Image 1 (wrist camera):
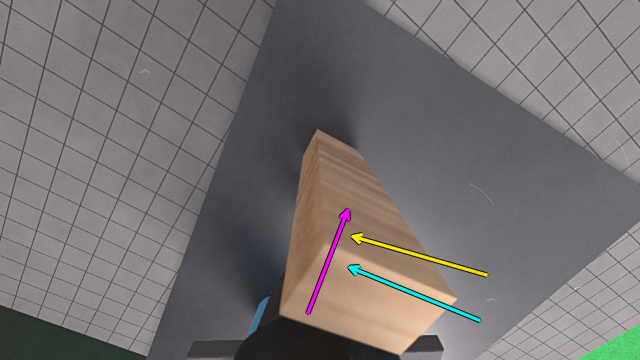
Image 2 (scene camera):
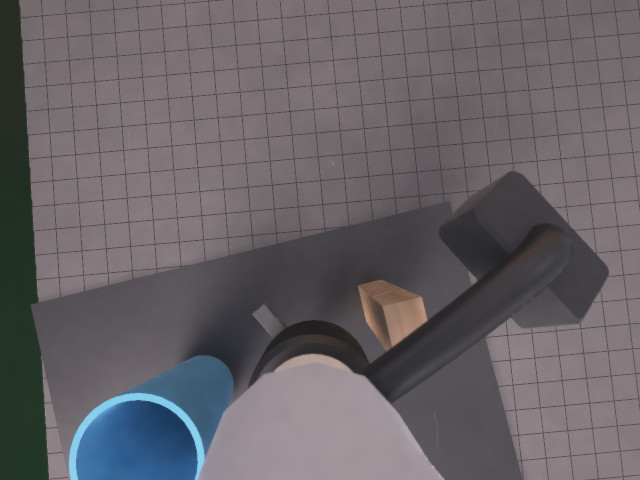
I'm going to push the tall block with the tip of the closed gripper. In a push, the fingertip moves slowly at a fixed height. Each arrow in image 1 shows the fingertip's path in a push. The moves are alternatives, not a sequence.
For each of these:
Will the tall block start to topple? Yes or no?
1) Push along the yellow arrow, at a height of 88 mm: Yes
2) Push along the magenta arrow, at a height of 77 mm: Yes
